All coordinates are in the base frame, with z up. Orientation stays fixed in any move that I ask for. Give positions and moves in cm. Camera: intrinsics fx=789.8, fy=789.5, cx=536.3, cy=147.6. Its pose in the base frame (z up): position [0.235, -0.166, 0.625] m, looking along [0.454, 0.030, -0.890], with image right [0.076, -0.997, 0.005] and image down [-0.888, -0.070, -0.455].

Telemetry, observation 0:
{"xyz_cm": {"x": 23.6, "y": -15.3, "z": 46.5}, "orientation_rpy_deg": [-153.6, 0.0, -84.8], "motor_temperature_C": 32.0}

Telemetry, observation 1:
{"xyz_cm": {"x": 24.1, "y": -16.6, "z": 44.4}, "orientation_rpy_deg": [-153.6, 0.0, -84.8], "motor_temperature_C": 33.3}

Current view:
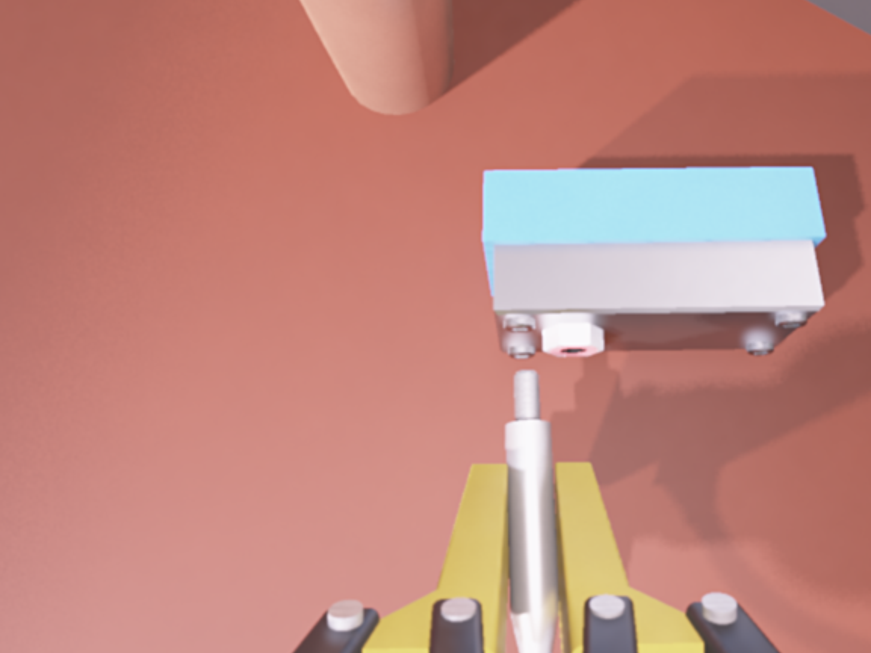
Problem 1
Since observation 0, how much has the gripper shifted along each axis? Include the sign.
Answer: {"x": 0.5, "y": -1.3, "z": -2.1}
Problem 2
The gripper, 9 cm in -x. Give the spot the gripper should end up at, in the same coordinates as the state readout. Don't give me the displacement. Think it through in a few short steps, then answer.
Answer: Now at {"x": 24.1, "y": -16.6, "z": 44.4}
Move by {"x": -9.0, "y": 0.0, "z": 0.0}
x: 24.1 - 9.0 = 15.1
y: -16.6 + 0.0 = -16.6
z: 44.4 + 0.0 = 44.4
=> {"x": 15.1, "y": -16.6, "z": 44.4}
